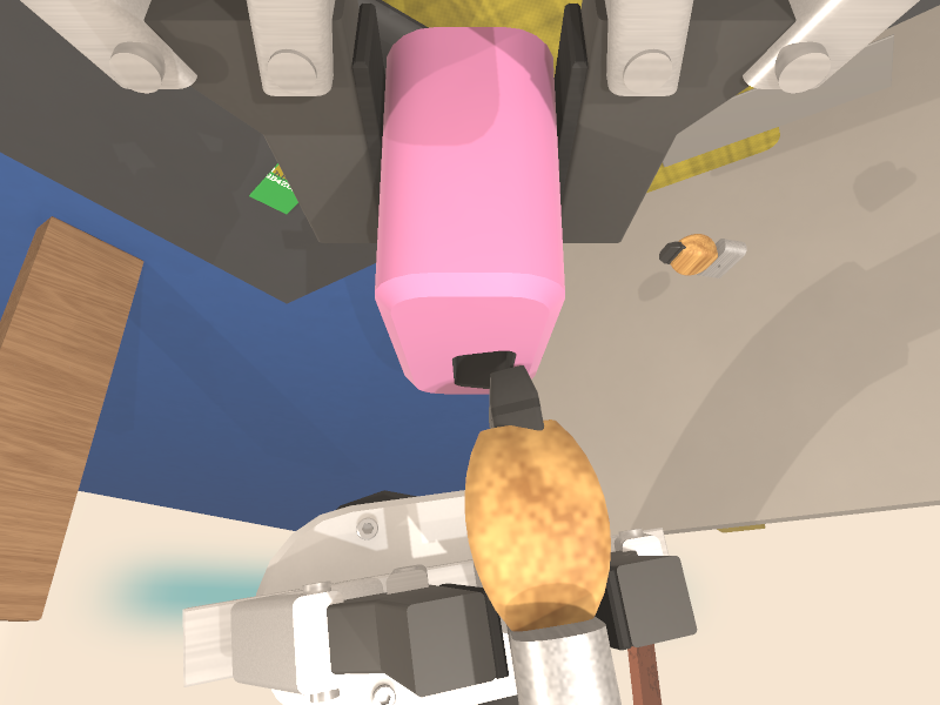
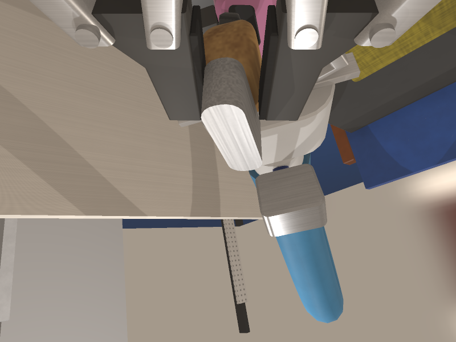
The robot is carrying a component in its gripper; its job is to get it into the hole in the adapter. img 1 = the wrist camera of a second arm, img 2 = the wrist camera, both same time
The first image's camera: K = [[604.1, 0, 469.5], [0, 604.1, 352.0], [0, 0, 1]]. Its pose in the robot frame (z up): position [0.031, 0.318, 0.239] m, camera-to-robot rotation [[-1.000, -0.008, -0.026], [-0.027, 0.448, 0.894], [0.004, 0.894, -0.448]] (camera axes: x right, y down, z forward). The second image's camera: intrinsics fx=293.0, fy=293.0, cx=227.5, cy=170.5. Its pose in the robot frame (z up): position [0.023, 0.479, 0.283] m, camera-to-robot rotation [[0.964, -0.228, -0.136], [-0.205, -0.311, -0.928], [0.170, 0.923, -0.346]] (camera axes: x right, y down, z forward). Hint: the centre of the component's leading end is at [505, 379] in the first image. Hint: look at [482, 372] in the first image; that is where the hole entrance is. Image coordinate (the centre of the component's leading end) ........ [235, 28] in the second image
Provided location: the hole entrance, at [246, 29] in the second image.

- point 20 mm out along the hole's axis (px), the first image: [483, 515]
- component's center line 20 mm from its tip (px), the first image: [530, 518]
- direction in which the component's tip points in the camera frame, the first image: [-0.15, -0.94, 0.29]
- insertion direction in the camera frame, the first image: [0.00, -0.95, 0.30]
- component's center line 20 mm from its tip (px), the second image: [235, 70]
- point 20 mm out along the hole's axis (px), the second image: [256, 68]
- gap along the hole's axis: 0.5 mm
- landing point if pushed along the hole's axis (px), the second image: [235, 27]
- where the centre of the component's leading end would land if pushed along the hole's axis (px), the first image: [505, 376]

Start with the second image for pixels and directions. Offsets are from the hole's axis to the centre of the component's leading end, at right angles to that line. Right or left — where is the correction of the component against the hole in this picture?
Right

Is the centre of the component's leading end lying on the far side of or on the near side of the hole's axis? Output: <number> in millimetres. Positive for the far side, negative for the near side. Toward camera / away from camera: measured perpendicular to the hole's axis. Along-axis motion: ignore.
-2.2

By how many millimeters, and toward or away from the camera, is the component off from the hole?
2.2 mm toward the camera.

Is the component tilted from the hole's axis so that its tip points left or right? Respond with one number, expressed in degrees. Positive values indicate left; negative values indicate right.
-9

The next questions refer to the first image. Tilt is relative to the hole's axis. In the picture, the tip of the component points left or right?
left

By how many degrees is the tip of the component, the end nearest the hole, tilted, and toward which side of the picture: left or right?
9° to the left
